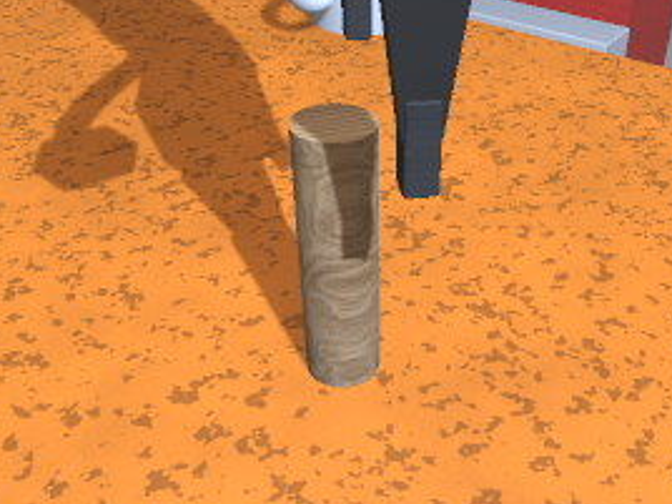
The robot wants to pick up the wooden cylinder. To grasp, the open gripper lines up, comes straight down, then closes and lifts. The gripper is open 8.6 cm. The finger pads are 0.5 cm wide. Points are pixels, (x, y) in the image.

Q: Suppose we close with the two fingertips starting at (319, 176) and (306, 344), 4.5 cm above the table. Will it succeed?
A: Yes.
